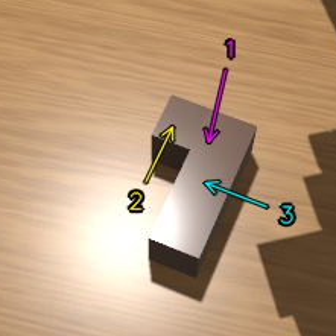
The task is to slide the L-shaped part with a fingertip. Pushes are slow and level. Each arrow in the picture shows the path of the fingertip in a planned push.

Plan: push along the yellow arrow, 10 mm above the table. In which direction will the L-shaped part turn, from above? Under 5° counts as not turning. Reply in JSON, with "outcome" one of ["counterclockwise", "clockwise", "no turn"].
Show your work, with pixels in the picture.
The push goes from (145, 182) to (172, 127).
In the picture, it goes mostly up.
The center of mass is at (197, 179).
The push's line passes left of the center of mass.
Pushing up, left of the center of mass, turns it clockwise.
Answer: {"outcome": "clockwise"}
